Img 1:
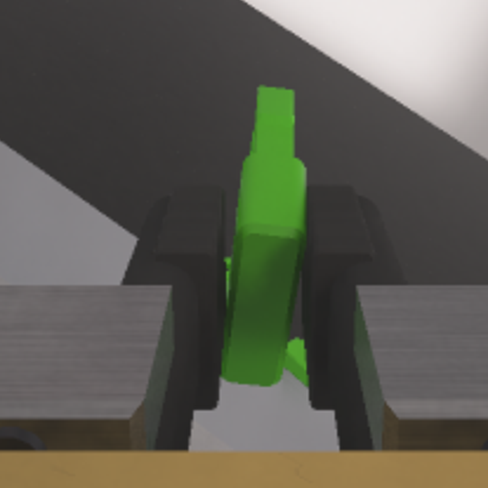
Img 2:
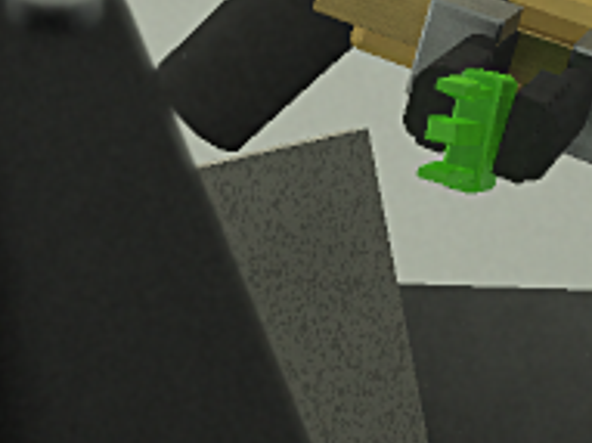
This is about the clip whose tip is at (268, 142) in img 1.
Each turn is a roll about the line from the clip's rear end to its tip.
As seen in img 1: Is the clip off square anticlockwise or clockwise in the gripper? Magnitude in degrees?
7° clockwise

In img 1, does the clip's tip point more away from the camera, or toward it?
Away

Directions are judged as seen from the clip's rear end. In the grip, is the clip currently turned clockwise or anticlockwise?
Clockwise

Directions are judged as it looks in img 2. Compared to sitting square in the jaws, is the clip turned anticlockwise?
Yes
